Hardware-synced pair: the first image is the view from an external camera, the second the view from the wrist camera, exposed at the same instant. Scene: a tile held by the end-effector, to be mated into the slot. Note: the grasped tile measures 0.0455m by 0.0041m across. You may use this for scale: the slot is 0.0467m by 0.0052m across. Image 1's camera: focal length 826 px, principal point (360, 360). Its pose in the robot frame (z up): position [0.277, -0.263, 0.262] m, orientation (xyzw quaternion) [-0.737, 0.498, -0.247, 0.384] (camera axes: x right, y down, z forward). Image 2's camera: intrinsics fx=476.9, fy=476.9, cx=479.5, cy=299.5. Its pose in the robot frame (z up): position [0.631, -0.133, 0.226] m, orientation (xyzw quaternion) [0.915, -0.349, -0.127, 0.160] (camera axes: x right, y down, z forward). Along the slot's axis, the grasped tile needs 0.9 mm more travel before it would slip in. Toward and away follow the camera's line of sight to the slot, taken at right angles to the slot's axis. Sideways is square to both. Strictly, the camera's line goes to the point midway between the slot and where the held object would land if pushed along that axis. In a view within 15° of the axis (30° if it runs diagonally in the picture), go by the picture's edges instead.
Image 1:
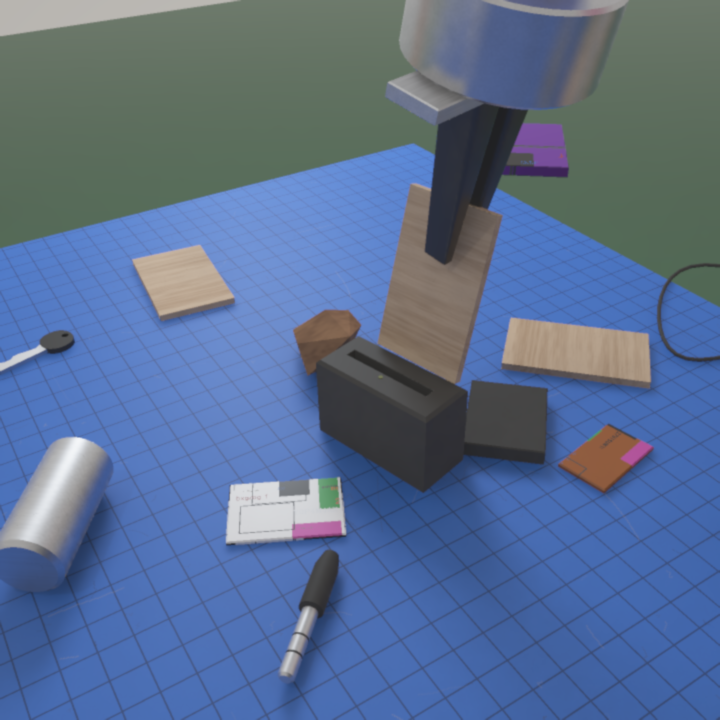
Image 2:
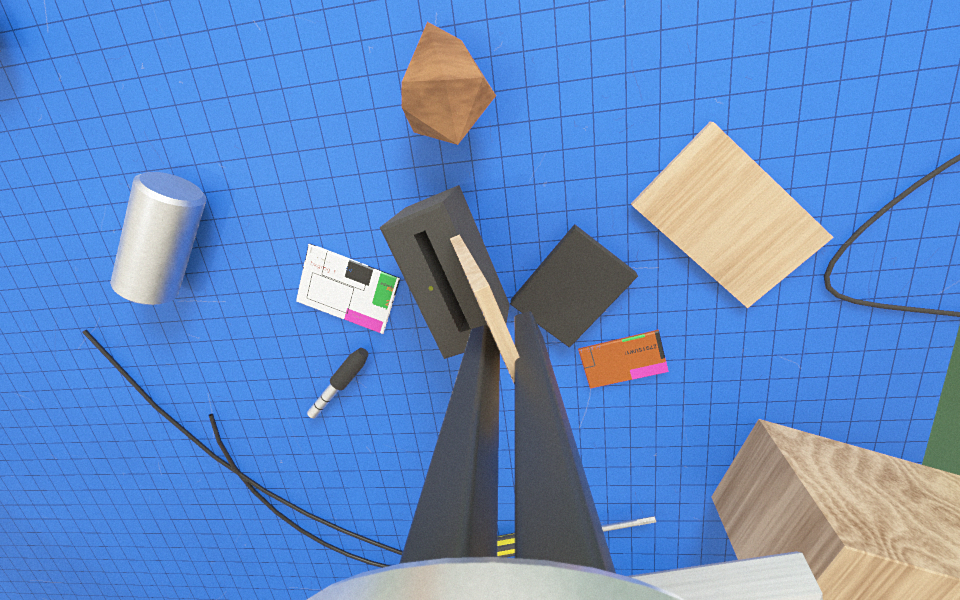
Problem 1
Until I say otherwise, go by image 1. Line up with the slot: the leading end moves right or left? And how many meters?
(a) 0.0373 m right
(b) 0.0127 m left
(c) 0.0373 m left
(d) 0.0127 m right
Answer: b
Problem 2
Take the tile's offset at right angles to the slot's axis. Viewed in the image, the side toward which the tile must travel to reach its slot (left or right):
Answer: Left
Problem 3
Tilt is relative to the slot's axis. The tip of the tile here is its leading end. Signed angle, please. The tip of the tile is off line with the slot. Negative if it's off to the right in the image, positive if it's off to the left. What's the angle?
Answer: 11°
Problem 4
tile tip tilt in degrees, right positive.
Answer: -11
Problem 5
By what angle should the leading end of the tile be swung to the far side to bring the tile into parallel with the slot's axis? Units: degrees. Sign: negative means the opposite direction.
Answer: 12
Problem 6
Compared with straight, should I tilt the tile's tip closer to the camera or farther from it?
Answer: Farther from the camera.
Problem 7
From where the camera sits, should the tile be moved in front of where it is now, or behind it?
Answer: in front
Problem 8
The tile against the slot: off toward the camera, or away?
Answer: away
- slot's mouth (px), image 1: (388, 371)
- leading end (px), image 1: (417, 362)
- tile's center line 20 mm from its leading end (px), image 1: (426, 322)
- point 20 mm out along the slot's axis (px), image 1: (389, 334)
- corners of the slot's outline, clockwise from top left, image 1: (347, 354), (354, 349), (433, 390), (425, 395)
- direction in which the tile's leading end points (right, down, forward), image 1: [-0.18, 0.90, 0.41]
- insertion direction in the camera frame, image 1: [0.02, 0.81, 0.58]
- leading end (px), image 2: (476, 286)
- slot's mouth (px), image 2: (443, 283)
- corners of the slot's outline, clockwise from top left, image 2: (413, 235), (425, 230), (470, 329), (459, 332)
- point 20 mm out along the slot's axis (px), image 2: (432, 302)
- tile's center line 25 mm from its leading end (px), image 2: (485, 305)
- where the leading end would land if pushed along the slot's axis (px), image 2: (476, 285)
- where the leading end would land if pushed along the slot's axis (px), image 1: (417, 364)
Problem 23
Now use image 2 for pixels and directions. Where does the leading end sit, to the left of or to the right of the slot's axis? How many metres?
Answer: 0.0131 m right
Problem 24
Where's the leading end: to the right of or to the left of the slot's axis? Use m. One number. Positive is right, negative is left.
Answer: 0.0131
